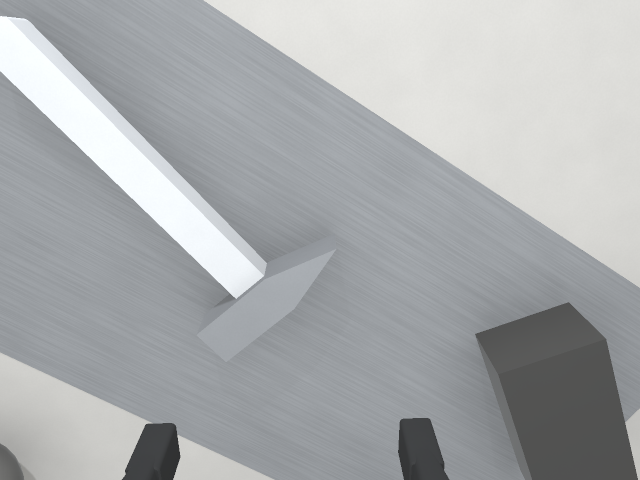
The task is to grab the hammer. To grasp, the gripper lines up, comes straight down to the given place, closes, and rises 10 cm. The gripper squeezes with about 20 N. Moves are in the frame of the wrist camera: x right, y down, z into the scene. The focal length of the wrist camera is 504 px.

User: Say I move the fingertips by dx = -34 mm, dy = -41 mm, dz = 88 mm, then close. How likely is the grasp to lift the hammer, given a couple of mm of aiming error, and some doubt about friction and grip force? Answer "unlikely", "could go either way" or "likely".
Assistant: unlikely

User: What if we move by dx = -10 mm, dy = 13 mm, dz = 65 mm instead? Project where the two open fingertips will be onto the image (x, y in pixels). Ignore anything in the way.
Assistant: (196, 412) and (352, 409)

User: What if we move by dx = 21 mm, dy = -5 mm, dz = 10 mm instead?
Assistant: (248, 415) and (454, 411)

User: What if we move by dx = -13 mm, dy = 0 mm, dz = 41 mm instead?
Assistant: (174, 400) and (350, 396)

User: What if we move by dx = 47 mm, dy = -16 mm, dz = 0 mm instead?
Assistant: (325, 391) and (545, 387)
